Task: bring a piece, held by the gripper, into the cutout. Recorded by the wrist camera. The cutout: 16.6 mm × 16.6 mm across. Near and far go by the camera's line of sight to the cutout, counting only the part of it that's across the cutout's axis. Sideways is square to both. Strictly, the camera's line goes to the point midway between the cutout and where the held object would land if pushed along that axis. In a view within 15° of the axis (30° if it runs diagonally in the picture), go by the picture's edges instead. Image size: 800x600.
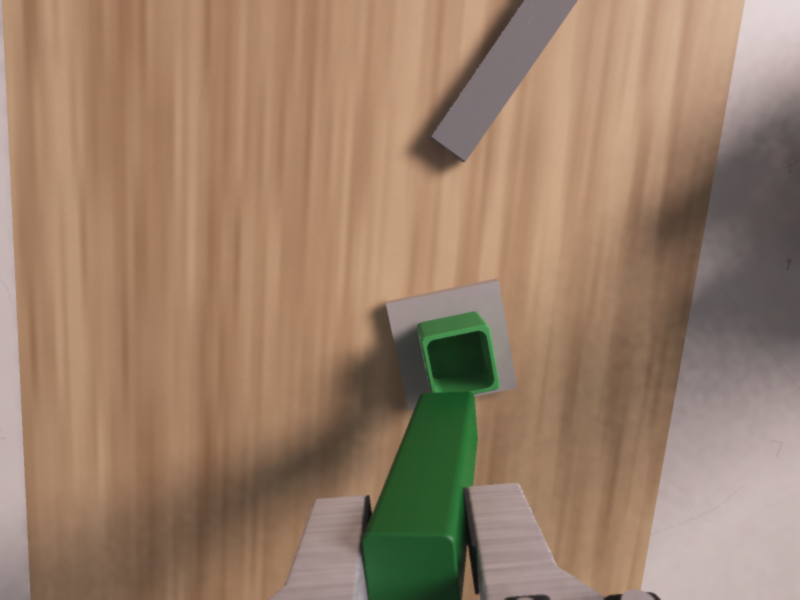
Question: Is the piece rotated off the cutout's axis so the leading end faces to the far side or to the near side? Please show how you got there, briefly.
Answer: Leading end at (448, 418)
50 mm back along its center line: (424, 520)
If it were straight, that would be at (479, 522)
The difference has a component of 17.7 px to the near side
At about 4.78 px/mm, that's 17.7 / 4.78 = 3.7 mm
Its rear end leans asin(3.7 / 50) = 4° that way, so its leading end points to the far side
Answer: far side

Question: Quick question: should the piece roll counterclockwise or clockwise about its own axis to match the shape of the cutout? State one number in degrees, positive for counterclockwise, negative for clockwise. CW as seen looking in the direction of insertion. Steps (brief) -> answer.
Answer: Across its leading end, its midline runs from (420, 419) to (476, 417)
Matched to the cutout, that would run from (421, 421) to (476, 414)
So it's rolled about 6° clockwise
Answer: 6

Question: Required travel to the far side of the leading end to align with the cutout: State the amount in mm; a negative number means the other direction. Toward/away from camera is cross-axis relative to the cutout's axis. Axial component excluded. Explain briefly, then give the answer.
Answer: Leading end at (448, 418), cutout at (460, 364)
Gap along the axis ≈ 1.8 mm
Pushed straight in, it lands at (447, 415)
Its miss has a component of 44.0 px to the far side
Scale that way ≈ 3.44 px/mm
Offset = 44.0 / 3.44 = 12.8 mm
Answer: -12.8

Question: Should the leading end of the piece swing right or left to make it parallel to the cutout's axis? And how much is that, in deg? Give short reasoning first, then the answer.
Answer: Leading end at (448, 418)
50 mm back along its center line: (424, 520)
If it were straight, that would be at (479, 522)
The difference has a component of 51.4 px left
At about 5.26 px/mm, that's 51.4 / 5.26 = 9.8 mm
Its rear end leans asin(9.8 / 50) = 11° that way, so its leading end points right
Answer: 11° left

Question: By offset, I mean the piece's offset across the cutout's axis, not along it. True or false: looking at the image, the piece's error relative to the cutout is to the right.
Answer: False

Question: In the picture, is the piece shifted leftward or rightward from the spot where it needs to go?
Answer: It's shifted leftward.

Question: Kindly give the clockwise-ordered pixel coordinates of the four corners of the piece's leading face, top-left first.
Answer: (418, 392), (474, 390), (478, 444), (423, 444)

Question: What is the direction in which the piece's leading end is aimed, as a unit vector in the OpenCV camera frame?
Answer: [0.17, -0.19, 0.97]

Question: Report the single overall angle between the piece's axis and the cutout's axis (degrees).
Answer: 12
